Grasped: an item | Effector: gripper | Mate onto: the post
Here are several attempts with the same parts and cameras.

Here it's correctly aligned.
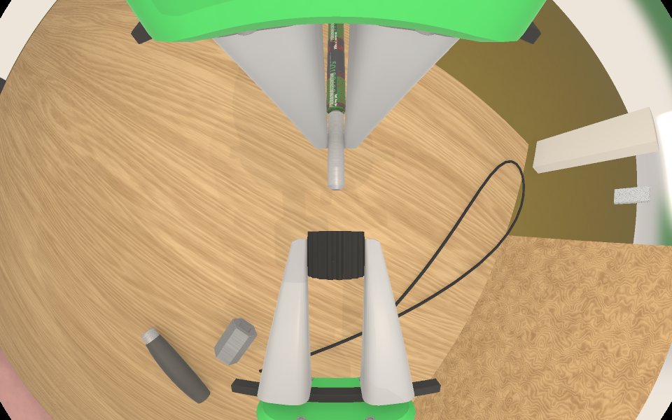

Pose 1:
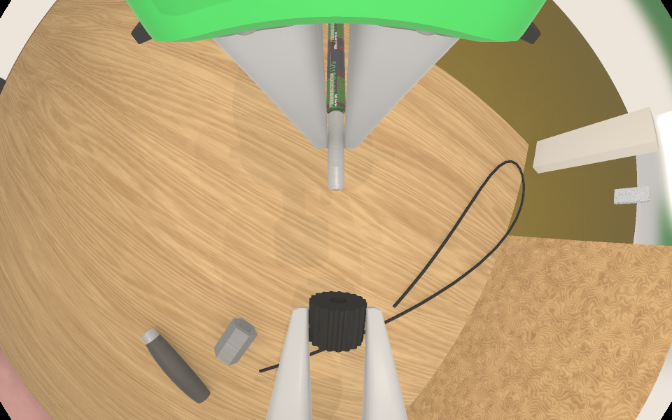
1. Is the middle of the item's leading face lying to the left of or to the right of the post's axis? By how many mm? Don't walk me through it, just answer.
Right, 1 mm

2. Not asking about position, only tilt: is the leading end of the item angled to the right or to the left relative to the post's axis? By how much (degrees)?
Right, 3.7 deg
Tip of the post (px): (335,189)
